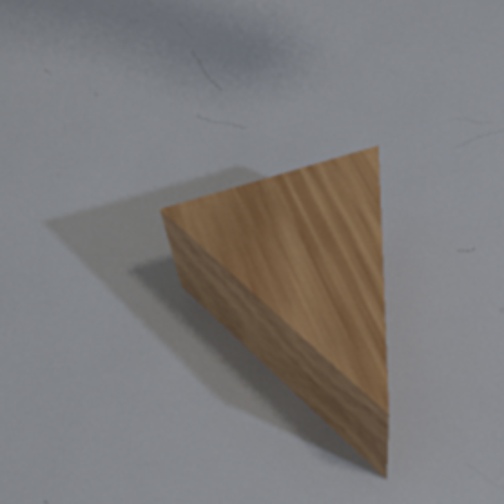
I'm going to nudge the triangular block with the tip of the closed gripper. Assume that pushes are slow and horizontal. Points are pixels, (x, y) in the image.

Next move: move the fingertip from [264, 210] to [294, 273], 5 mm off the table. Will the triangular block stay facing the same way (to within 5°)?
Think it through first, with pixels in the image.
In the image, it goes mostly down.
The center of mass is at [309, 285]. Projected to the push's height, it's at [312, 311].
The push's line passes through the center of mass.
Pushing down, through the center of mass, slides it with almost no turn.
Answer: Yes.
